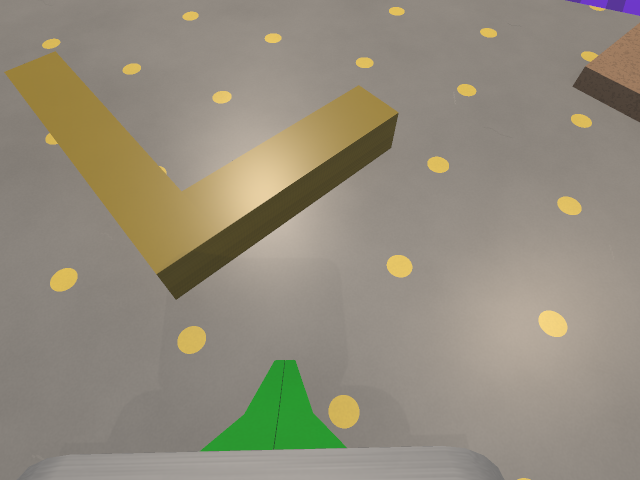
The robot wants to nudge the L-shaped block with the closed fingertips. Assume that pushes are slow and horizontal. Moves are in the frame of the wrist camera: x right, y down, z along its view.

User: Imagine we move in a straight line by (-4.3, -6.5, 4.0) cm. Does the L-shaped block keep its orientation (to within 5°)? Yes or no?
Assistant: Yes
